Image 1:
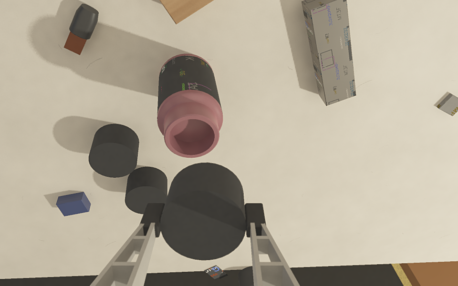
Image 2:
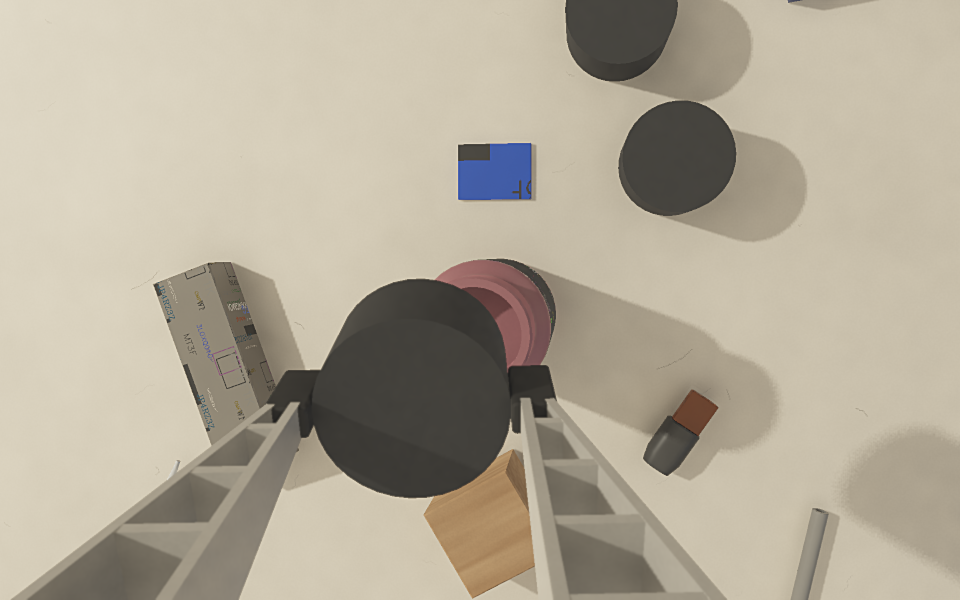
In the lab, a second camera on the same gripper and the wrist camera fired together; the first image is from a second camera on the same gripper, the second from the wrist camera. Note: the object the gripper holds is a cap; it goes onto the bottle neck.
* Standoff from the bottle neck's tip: 54.2 mm
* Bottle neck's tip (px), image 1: [192, 137]
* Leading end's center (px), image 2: [421, 359]
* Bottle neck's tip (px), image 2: [473, 335]
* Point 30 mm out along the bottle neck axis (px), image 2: [458, 347]
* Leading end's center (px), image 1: [206, 195]
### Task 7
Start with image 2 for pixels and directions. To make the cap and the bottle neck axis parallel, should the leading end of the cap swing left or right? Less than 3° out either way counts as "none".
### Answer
Right
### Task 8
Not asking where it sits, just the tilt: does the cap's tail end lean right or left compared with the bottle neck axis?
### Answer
Right
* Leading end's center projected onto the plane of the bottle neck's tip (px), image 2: [457, 334]
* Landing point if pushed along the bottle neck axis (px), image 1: [199, 137]
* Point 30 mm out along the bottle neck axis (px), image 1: [194, 167]
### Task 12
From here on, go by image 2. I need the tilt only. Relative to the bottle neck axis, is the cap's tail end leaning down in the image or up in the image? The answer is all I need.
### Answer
Down
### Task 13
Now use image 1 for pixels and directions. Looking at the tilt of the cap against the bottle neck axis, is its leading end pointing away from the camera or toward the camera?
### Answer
Away
